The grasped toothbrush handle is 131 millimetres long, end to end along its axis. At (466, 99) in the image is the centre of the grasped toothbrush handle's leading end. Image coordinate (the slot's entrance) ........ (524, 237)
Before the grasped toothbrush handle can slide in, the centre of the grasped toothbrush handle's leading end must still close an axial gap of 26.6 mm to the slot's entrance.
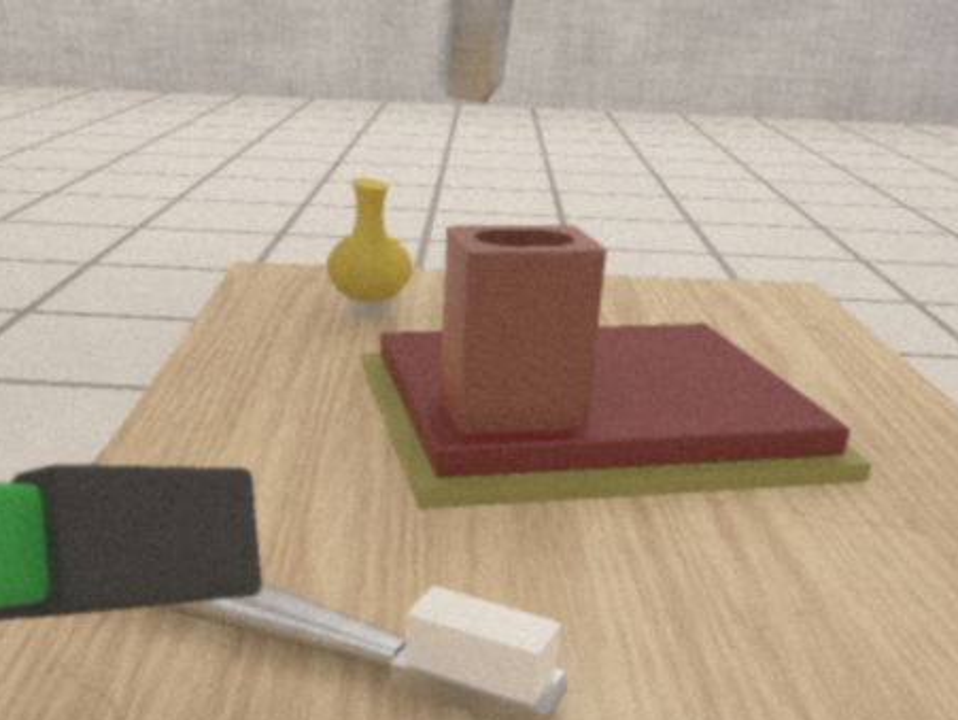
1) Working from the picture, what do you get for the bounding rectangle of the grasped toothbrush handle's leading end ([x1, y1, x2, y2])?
[446, 96, 486, 102]

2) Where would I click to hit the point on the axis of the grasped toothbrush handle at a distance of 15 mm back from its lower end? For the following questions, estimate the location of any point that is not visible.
(476, 14)

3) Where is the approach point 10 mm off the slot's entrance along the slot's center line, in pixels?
(528, 188)

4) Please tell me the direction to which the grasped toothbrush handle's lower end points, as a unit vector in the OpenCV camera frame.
[-0.12, 0.89, 0.44]

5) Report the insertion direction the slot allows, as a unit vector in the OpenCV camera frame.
[-0.03, 0.89, 0.46]

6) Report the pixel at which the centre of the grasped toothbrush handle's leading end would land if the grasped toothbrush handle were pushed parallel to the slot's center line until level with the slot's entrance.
(460, 237)

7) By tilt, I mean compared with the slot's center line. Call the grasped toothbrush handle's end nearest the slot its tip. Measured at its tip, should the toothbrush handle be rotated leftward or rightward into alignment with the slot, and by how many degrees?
Rightward, 5°

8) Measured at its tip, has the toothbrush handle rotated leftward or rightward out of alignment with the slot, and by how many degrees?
Leftward, 5°

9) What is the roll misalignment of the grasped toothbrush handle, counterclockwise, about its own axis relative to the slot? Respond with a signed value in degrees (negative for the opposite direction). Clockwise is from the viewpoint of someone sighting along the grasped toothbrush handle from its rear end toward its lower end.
-12

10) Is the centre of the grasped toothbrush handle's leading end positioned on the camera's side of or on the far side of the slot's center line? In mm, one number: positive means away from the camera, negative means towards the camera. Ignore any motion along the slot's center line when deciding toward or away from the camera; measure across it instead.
-2.3

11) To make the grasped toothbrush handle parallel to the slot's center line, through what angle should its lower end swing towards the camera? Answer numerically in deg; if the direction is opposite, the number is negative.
-1

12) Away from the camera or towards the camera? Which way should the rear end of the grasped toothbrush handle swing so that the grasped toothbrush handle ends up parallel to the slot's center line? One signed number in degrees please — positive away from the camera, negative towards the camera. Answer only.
-1

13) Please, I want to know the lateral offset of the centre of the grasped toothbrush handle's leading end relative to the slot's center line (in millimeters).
13.5 mm
